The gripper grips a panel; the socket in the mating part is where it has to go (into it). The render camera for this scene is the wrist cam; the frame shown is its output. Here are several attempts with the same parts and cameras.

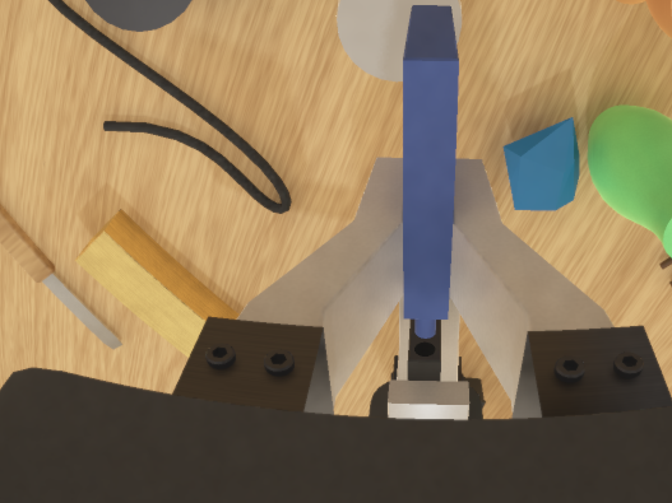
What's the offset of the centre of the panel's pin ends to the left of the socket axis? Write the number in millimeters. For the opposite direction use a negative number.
0.0
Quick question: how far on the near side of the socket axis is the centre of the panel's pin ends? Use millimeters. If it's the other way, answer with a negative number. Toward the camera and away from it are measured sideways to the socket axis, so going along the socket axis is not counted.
0.0
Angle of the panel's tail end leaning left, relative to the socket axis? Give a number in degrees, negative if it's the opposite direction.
0
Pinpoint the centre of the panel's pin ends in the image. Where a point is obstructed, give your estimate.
[426, 290]

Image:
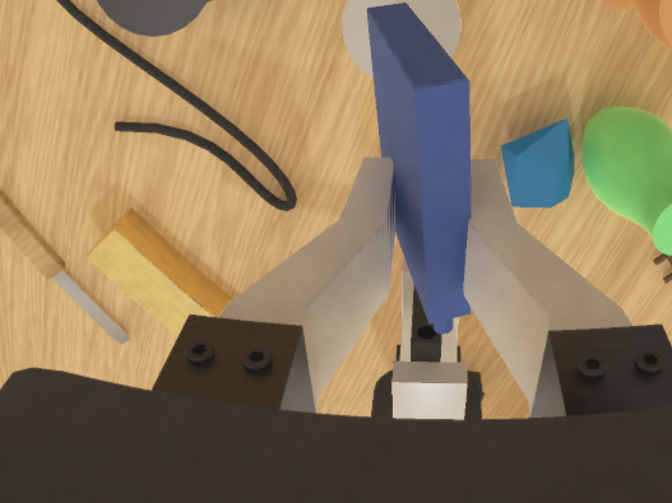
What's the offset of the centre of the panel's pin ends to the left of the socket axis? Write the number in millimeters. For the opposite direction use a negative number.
0.4
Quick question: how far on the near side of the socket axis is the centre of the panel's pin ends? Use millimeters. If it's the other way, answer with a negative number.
8.2
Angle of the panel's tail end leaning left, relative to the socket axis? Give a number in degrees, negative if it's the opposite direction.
3
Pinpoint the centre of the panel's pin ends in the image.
[425, 283]

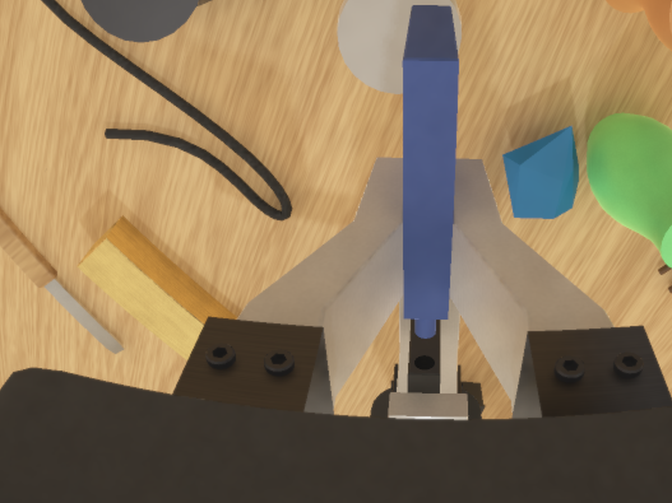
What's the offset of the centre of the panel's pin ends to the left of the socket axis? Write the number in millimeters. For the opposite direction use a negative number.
0.0
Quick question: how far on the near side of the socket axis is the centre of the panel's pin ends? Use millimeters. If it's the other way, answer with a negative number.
0.0
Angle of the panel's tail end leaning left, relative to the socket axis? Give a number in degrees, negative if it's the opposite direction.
0
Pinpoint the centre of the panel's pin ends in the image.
[426, 290]

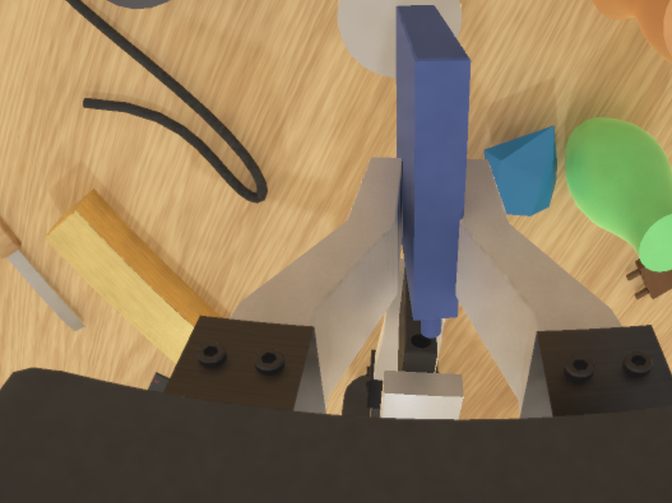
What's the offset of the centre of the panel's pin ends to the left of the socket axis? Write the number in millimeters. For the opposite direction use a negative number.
-0.4
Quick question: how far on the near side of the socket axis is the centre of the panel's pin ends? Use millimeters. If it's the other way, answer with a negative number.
2.5
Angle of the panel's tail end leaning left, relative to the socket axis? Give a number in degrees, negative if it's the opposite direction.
5
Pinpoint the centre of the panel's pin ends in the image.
[423, 290]

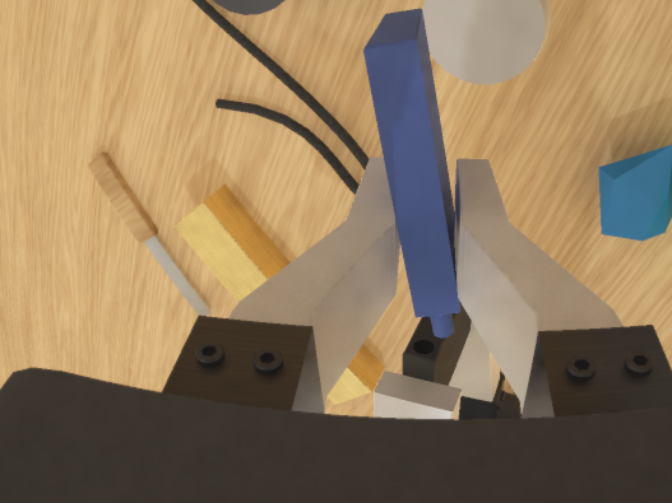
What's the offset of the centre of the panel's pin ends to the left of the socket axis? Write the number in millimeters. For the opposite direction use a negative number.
0.0
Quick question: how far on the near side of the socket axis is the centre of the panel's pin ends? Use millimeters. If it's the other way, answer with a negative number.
0.0
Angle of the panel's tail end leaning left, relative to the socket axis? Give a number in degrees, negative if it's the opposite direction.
10
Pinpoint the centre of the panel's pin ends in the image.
[443, 293]

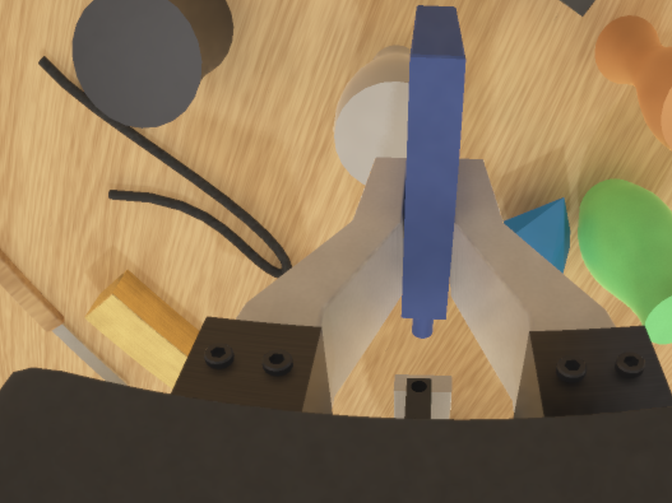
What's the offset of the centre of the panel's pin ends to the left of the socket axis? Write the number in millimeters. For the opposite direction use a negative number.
-0.7
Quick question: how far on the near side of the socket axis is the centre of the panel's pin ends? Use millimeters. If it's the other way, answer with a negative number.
-8.0
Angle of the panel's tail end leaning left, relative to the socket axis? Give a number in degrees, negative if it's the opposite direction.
-1
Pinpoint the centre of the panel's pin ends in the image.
[423, 291]

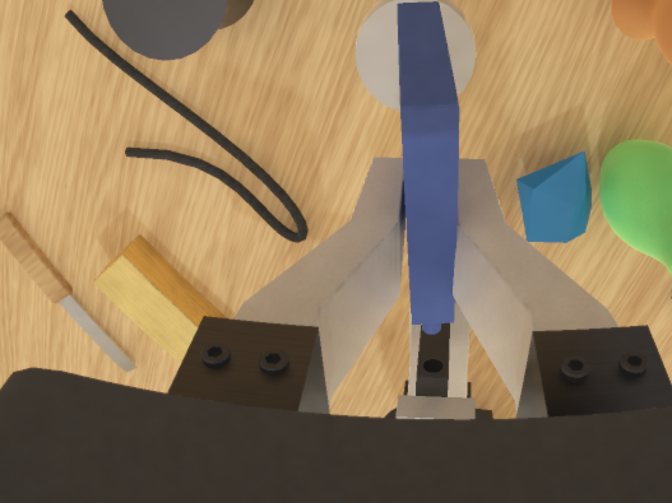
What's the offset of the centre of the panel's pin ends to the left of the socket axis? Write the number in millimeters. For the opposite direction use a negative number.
2.3
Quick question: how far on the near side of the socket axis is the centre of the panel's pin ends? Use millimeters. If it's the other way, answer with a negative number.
-3.1
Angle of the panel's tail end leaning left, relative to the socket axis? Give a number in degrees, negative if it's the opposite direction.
1
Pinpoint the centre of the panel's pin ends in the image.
[428, 279]

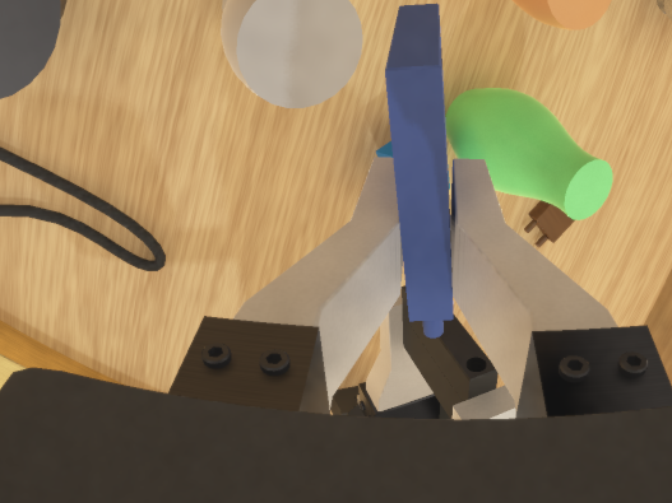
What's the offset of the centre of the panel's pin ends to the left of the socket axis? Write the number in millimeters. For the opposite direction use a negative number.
3.3
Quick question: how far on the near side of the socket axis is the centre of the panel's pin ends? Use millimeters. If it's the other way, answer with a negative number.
-4.3
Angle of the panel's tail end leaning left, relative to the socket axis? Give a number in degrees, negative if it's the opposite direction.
3
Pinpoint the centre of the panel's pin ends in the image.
[434, 288]
